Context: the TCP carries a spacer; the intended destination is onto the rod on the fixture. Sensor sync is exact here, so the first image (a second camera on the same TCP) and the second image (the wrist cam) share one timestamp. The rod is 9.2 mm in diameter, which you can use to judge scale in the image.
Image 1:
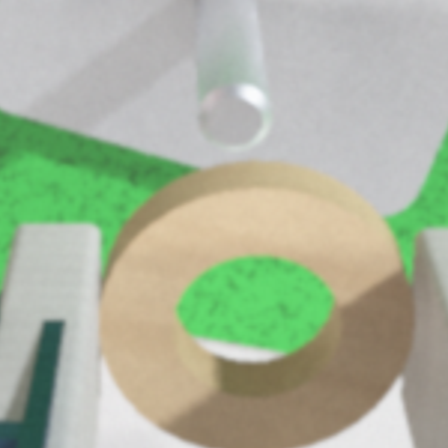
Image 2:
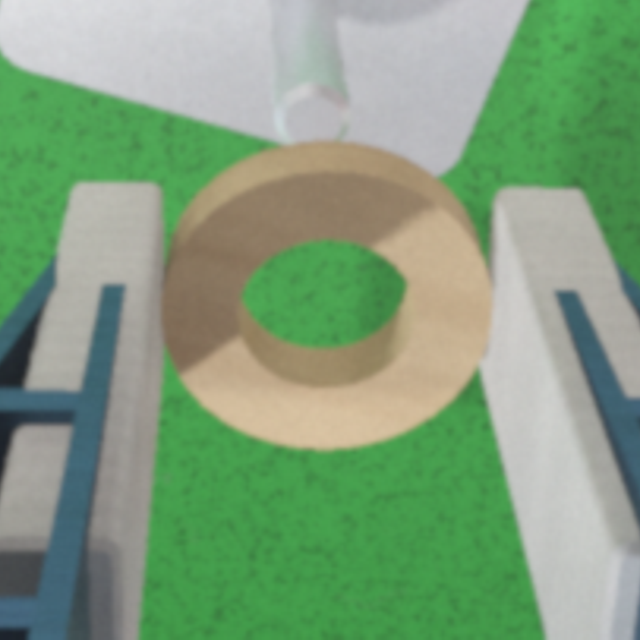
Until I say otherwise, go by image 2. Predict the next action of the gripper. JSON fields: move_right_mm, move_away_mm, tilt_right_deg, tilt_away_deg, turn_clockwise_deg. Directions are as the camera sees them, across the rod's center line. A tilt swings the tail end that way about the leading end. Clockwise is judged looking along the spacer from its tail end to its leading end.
{"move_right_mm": 0.3, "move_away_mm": 1.9, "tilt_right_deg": 0, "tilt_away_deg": 0, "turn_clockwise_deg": 0}
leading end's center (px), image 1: (253, 293)
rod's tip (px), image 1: (235, 121)
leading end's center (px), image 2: (323, 278)
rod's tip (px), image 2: (312, 122)
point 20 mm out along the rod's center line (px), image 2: (321, 219)
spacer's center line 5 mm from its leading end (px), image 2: (326, 312)
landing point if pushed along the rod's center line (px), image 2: (308, 108)
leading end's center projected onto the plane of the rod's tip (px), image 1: (239, 135)
